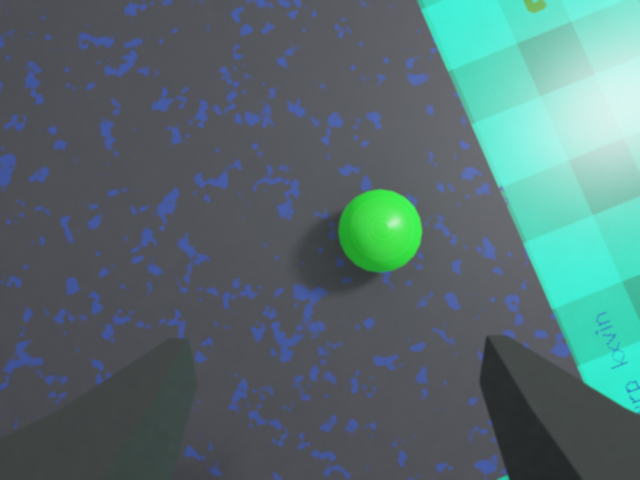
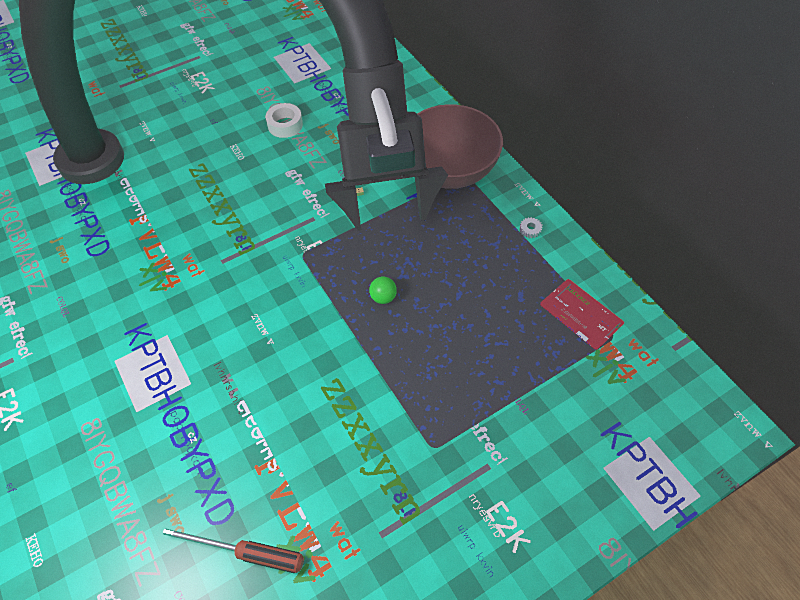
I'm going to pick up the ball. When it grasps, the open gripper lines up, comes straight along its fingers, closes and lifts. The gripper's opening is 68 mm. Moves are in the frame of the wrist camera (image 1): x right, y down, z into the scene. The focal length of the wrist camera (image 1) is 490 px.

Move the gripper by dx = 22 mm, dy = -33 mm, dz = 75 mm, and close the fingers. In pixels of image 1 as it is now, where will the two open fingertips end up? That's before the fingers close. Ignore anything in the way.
(300, 228) and (476, 226)

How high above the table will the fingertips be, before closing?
20 mm

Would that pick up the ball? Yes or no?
Yes

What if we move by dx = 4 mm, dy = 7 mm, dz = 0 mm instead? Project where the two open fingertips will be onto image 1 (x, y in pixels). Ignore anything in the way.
(209, 391) and (499, 389)

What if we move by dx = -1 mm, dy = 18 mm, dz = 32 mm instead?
(218, 394) and (444, 393)
